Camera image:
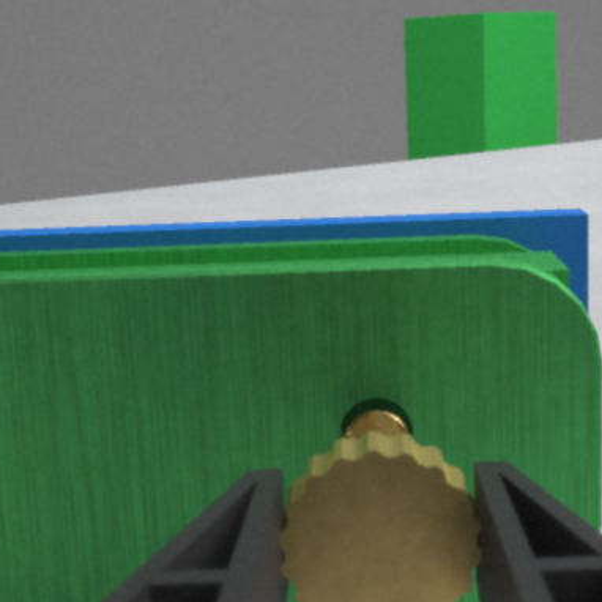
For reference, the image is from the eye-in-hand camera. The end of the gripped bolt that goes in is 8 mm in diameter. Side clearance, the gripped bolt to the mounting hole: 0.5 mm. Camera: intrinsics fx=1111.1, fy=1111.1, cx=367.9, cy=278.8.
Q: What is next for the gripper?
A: It's lined up and straight, so slide it straight in.

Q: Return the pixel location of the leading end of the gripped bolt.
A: (376,440)

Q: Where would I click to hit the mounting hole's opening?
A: (376,433)

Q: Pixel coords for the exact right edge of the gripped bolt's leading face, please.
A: (408,439)

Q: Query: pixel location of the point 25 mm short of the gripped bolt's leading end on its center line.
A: (379,529)

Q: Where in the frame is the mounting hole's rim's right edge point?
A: (413,431)

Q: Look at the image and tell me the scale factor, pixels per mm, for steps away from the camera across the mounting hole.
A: 7.8

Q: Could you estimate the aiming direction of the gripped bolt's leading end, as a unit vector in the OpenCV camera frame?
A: [-0.01, -0.20, 0.98]

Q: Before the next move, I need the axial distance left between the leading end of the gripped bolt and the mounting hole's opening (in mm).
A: 3 mm

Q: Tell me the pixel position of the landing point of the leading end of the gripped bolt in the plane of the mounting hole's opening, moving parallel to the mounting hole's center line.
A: (376,433)
